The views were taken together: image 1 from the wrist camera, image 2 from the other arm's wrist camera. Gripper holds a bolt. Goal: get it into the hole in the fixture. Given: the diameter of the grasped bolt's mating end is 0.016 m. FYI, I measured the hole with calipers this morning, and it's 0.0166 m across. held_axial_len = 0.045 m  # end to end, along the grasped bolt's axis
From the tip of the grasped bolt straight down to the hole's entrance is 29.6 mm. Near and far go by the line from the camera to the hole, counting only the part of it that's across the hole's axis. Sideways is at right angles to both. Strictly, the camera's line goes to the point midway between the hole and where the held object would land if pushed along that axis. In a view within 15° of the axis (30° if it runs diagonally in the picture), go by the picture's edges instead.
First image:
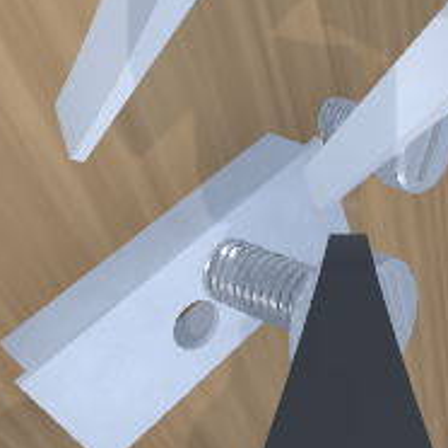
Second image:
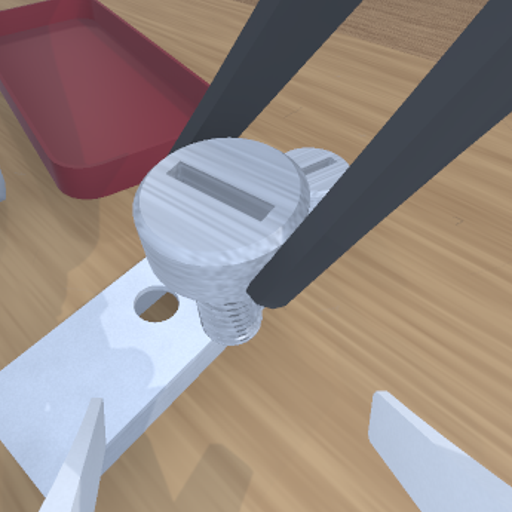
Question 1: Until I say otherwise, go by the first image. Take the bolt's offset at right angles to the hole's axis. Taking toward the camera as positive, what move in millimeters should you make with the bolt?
-31 mm
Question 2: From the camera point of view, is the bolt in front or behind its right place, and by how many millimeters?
In front, 31 mm
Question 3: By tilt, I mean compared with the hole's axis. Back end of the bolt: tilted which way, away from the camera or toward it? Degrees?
Away from the camera, 5°
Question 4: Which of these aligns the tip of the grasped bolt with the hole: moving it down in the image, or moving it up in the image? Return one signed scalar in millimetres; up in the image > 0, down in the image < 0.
-17
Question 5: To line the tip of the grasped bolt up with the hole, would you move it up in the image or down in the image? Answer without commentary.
down
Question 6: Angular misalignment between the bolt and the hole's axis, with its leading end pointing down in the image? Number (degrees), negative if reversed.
+7
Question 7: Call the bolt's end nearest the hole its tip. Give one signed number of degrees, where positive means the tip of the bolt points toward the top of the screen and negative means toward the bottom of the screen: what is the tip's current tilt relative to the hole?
-7
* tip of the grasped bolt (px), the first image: x=225, y=268
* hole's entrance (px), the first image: x=197, y=325
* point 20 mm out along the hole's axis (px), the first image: x=237, y=353
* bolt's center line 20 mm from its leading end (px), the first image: x=289, y=294
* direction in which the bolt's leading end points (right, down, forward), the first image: [-0.81, -0.32, 0.49]
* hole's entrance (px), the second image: x=156, y=303
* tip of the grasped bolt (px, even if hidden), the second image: x=230, y=319
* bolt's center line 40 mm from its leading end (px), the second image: x=219, y=210
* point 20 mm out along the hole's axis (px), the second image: x=151, y=266
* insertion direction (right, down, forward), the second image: [0.05, 0.62, 0.78]
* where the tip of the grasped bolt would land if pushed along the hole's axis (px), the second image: x=224, y=372
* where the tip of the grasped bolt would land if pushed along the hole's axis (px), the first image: x=158, y=229
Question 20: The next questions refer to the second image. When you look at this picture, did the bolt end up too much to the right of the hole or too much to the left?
right
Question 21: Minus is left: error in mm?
22 mm
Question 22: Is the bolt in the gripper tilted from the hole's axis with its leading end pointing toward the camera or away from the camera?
away
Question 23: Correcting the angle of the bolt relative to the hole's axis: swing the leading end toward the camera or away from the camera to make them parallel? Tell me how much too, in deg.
toward, 4 degrees
